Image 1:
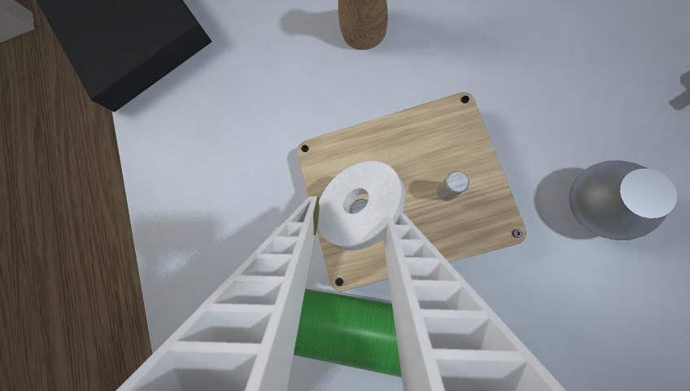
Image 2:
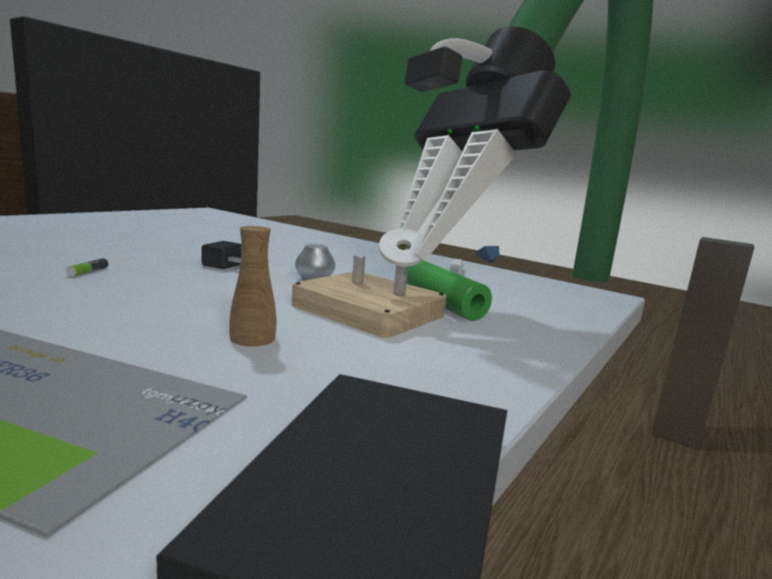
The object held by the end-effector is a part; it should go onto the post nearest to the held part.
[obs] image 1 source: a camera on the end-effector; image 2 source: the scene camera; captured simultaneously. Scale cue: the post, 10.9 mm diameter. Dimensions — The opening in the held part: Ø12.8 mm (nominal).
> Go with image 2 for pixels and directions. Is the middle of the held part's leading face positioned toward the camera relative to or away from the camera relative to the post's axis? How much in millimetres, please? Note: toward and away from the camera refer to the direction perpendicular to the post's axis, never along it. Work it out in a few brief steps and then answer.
Leading end at (403, 249), post at (402, 265)
Gap along the axis ≈ 14.5 mm
Pushed straight on, it lands at (402, 265)
Its miss has a component of 0.2 px away from the camera
Scale that way ≈ 0.24 px/mm
Offset = 0.2 / 0.24 = 0.8 mm
=> 0.8 mm away
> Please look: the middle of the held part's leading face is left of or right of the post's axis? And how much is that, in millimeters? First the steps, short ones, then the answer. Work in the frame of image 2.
Leading end at (403, 249), post at (402, 265)
Gap along the axis ≈ 14.5 mm
Pushed straight on, it lands at (402, 265)
Its miss has a component of 0.2 px left
Scale that way ≈ 1.15 px/mm
Offset = 0.2 / 1.15 = 0.2 mm
=> 0.2 mm left
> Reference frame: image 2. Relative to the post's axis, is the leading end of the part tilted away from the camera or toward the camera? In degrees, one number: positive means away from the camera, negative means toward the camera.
34
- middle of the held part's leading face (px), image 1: (361, 206)
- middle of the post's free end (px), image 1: (361, 209)
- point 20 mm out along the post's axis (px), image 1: (358, 203)
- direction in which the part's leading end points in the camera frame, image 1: [0.52, 0.50, 0.69]
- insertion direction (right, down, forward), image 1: [0.12, 0.17, 0.98]
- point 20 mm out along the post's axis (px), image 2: (404, 242)
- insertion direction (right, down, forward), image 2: [-0.09, 0.96, 0.26]
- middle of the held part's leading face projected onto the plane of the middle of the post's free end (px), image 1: (363, 210)
